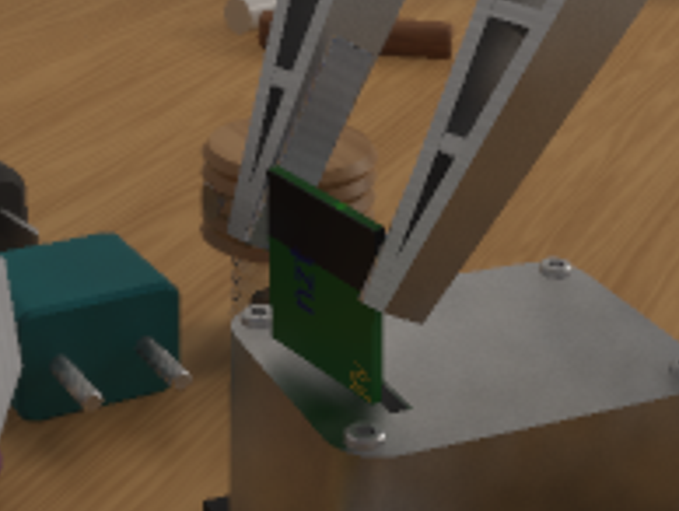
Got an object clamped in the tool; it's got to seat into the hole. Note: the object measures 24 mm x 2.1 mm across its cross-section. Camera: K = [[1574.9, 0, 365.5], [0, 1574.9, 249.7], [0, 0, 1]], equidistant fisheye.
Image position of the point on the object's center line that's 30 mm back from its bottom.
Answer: (324, 208)
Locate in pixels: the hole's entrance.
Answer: (365, 373)
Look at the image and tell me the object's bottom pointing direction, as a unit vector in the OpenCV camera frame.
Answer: [-0.01, 0.83, 0.55]
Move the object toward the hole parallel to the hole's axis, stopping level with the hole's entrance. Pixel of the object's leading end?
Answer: (324, 375)
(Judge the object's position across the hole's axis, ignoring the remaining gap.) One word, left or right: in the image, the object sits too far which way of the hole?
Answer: left
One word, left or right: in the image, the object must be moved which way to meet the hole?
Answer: right
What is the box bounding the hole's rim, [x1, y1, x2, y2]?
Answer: [324, 338, 409, 412]
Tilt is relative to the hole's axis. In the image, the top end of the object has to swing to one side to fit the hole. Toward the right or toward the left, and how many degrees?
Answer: Toward the right, 2°
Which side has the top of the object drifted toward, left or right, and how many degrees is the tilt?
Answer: Left, 2°
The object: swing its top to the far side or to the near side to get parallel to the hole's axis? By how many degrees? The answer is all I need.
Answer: Far side, 9°
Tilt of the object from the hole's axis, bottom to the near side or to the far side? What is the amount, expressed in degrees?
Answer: Far side, 9°
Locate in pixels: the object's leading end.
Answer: (325, 368)
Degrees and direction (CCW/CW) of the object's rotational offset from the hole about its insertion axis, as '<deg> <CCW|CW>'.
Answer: 18 CCW
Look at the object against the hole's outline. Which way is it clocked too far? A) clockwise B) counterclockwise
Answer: B
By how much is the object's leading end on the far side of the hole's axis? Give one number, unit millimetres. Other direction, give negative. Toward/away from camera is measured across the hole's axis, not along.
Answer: -1.4
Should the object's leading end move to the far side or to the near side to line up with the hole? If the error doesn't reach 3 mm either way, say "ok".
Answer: ok
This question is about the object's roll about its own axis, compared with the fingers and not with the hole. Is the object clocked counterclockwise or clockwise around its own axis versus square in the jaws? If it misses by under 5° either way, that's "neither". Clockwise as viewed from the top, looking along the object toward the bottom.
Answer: neither
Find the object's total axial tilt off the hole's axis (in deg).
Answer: 10°
